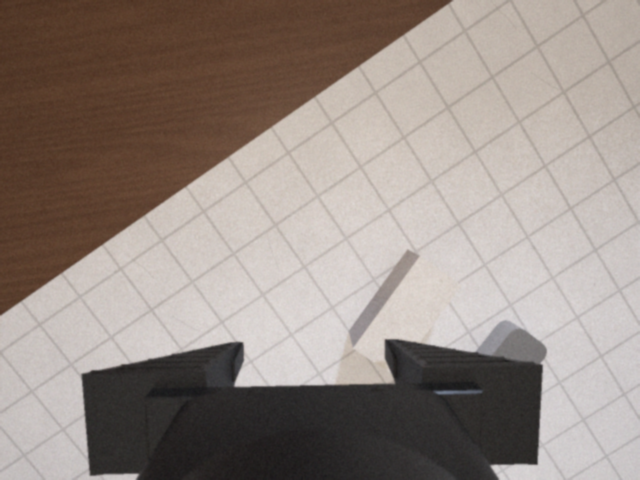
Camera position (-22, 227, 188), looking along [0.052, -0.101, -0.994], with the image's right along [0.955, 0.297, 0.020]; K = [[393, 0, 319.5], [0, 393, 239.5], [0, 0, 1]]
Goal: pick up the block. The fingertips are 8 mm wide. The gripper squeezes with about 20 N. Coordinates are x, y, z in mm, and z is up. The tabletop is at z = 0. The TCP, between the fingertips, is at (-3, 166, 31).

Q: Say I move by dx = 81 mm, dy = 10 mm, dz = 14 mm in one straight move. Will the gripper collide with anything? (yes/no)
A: no

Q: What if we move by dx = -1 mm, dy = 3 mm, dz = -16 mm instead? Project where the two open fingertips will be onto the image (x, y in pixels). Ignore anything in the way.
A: (250, 330) and (378, 327)
